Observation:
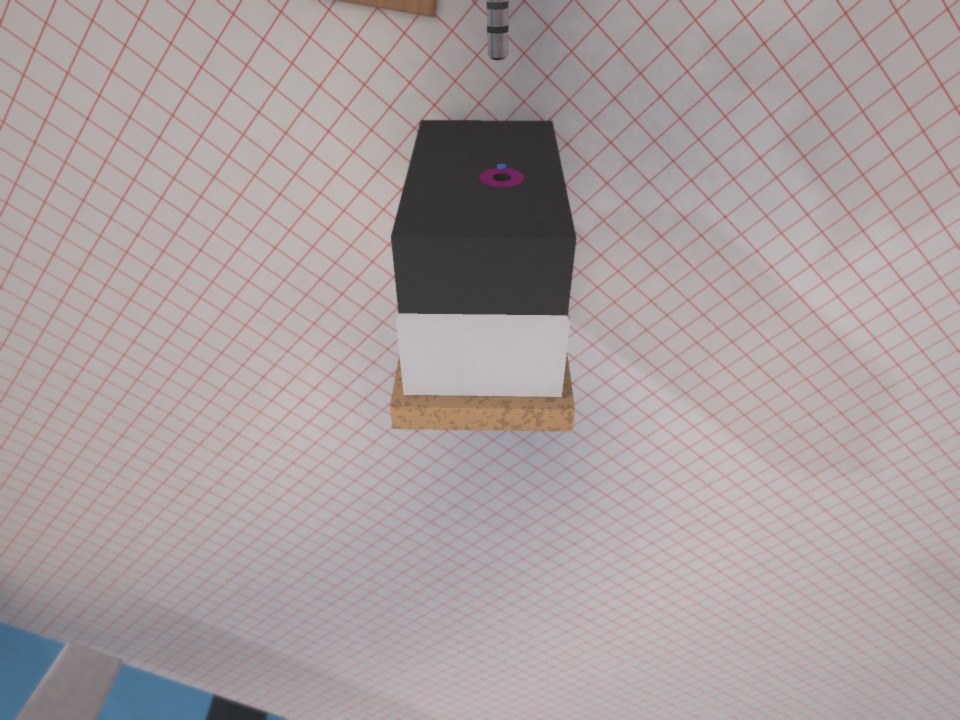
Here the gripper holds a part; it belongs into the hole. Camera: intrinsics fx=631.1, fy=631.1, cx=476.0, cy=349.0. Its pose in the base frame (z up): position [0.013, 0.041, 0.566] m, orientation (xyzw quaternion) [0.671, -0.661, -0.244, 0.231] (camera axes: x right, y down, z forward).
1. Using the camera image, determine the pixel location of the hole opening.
[501, 177]
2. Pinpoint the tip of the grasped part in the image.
[498, 58]
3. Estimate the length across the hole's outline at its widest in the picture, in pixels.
19 px
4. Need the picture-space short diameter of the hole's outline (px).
8 px
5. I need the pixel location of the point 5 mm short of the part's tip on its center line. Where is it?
[497, 25]
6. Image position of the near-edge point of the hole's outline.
[501, 181]
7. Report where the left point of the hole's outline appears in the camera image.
[492, 177]
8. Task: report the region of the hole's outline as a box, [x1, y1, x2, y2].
[492, 173, 511, 181]
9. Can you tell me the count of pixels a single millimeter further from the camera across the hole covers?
2.1
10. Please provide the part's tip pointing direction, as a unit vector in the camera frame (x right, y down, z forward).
[0.03, 0.78, 0.63]
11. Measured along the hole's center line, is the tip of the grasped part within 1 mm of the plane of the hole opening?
no
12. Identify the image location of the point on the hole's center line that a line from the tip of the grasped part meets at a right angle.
[505, 50]
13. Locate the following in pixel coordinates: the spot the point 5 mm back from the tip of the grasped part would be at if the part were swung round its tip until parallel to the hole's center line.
[498, 25]
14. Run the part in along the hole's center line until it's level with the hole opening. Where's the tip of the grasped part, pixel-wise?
[495, 188]
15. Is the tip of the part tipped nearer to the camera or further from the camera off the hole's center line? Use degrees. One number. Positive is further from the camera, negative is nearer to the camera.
0
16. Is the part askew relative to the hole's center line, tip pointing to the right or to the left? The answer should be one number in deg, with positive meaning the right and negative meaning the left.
2
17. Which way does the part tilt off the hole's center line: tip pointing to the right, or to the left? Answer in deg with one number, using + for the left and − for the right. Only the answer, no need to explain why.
-2
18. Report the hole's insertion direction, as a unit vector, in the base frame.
[-1.00, -0.01, 0.00]
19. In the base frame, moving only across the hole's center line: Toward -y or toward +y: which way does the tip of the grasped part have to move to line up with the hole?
-y
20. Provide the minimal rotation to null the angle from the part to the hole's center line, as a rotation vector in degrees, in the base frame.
[0, 0, -2]
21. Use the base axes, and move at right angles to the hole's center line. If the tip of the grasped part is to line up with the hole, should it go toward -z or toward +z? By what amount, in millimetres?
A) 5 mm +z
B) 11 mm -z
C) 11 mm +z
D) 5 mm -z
D
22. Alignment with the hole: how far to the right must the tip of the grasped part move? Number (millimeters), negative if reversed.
1
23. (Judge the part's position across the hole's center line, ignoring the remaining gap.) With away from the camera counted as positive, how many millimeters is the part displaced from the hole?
-5 mm
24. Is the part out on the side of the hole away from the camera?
No
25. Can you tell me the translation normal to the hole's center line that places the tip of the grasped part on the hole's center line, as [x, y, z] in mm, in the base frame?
[0.0, -1.3, -5.2]
